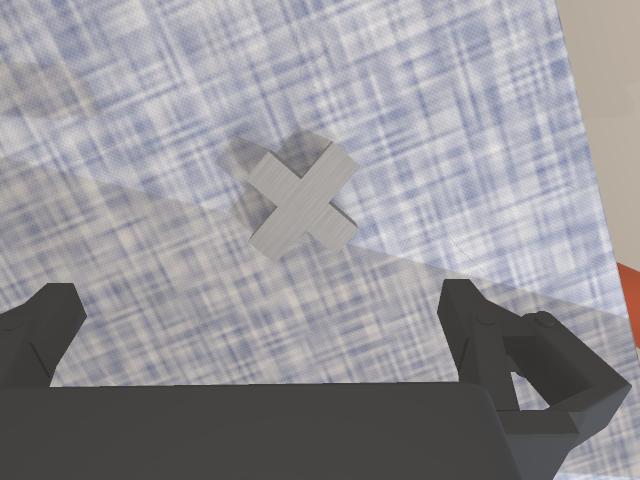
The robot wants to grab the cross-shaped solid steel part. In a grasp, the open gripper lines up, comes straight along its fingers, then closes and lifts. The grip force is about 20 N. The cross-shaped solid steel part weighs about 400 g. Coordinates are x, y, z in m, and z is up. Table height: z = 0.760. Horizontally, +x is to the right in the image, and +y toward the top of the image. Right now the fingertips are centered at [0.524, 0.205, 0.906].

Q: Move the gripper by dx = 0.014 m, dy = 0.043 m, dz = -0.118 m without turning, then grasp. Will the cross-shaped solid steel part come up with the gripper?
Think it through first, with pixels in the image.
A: Open fingertips: [210, 141] and [409, 140]
Their height above the table: 0.029 m
Way in: clear.
Between the pads: nothing. They close 0.007 m short of it.
Answer: No.

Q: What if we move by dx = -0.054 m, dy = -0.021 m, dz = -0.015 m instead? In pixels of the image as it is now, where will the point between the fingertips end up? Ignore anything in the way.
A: [110, 340]

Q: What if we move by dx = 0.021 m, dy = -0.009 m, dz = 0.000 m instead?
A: [331, 326]

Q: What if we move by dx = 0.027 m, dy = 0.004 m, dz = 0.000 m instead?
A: [353, 284]

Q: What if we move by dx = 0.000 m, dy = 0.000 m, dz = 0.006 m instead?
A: [259, 306]

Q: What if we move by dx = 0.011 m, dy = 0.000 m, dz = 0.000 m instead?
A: [299, 298]

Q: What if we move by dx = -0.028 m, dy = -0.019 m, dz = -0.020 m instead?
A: [189, 327]

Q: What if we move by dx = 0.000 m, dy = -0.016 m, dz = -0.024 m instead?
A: [270, 313]
